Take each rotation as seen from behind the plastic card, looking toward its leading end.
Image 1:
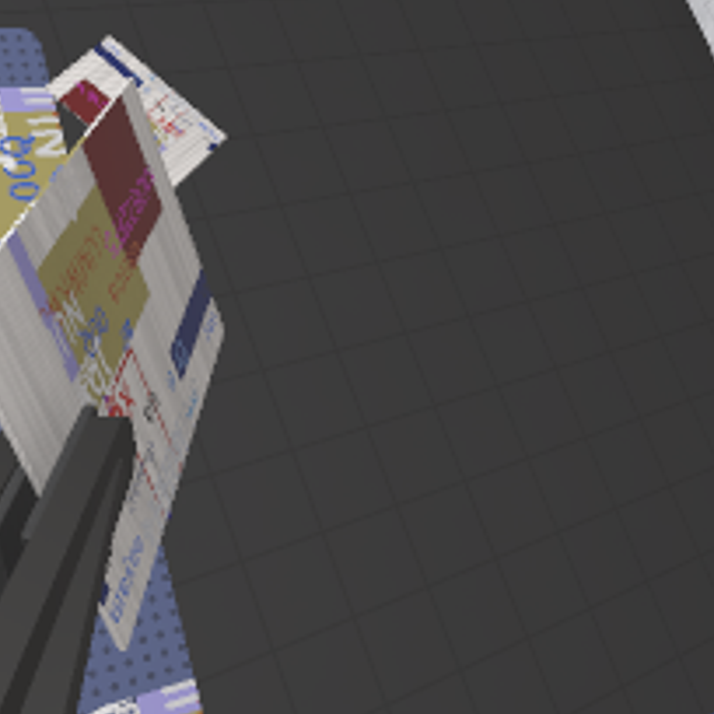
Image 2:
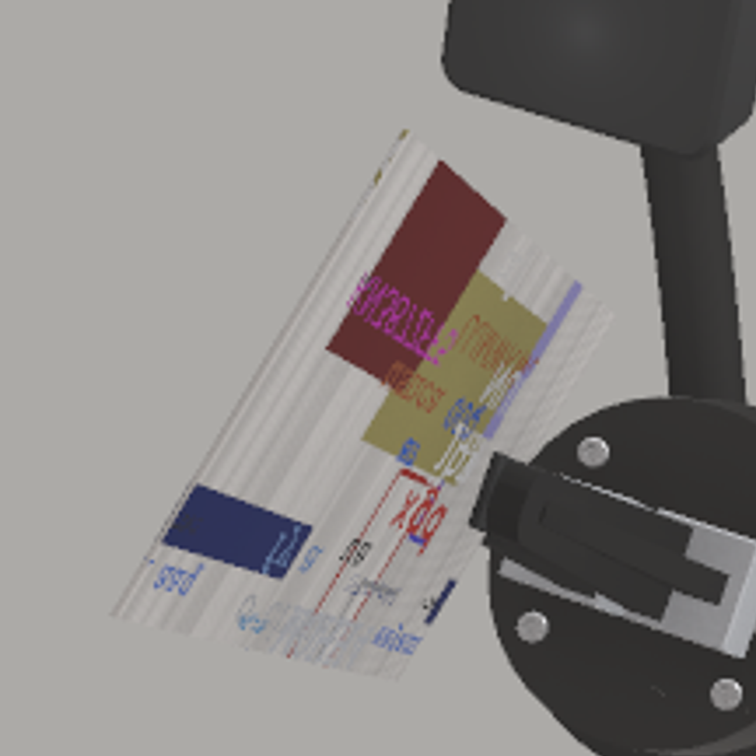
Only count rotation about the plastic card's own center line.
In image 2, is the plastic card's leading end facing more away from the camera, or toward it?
Toward
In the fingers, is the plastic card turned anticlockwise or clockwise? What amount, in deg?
Anticlockwise, 12°
